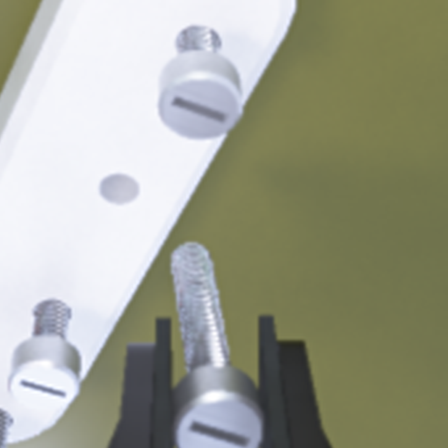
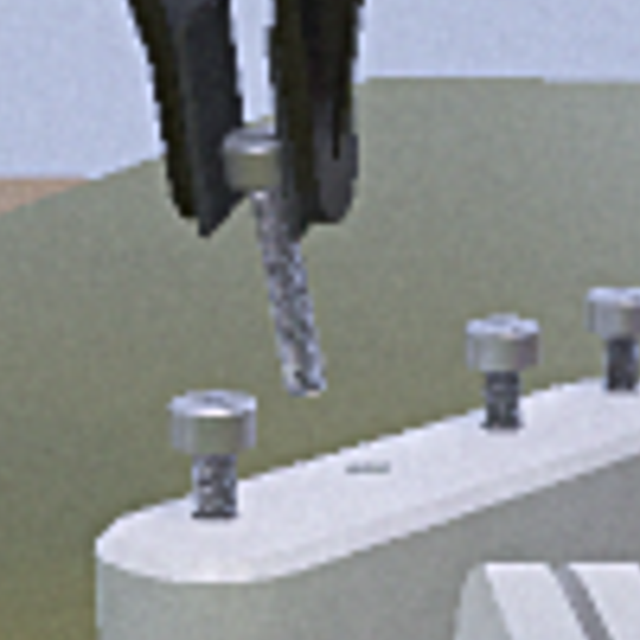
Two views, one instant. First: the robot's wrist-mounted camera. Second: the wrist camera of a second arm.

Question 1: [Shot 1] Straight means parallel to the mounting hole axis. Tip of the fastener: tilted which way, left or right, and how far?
4° to the left

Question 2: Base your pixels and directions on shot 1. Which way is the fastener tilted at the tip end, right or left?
Left

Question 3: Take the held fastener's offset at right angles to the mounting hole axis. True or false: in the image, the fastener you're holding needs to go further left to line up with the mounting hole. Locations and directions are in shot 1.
True

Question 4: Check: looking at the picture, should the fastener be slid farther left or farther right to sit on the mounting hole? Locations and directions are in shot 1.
Farther left

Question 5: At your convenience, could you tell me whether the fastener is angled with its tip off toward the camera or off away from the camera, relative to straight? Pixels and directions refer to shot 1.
Away

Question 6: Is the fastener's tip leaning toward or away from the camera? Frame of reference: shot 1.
It's leaning away from the camera.

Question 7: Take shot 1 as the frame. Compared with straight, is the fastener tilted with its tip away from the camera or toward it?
It's tilted with its tip away from the camera.

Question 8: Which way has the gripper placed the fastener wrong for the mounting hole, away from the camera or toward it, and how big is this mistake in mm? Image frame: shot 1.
Away from the camera, 4.3 mm.
